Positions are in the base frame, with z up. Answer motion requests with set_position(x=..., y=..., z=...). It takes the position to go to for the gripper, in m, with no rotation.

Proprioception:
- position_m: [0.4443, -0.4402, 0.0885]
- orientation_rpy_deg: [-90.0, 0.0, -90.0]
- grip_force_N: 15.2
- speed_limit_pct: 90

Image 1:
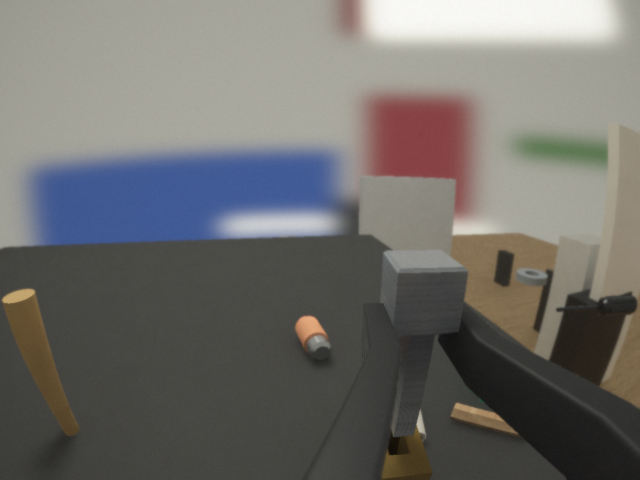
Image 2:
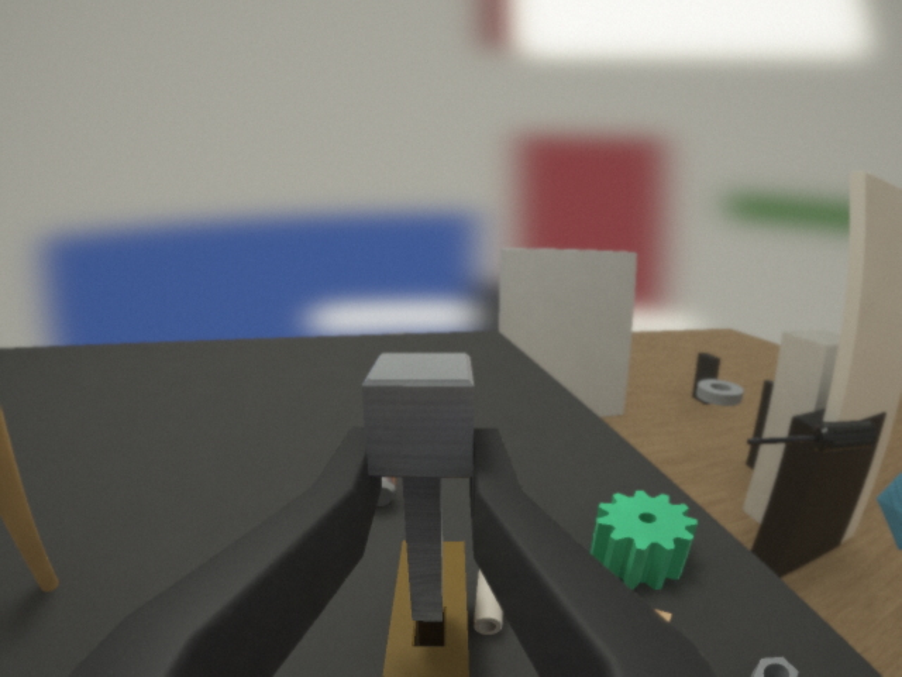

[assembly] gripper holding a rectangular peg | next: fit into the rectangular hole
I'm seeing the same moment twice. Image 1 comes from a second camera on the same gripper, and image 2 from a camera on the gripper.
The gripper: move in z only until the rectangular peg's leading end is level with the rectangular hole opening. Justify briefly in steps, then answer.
Now at [0.4443, -0.4402, 0.0885]
Move by [0.0000, 0.0000, -0.0104]
x: 0.4443 + 0.0000 = 0.4443
y: -0.4402 + 0.0000 = -0.4402
z: 0.0885 - 0.0104 = 0.0781
So: set_position(x=0.4443, y=-0.4402, z=0.0781)
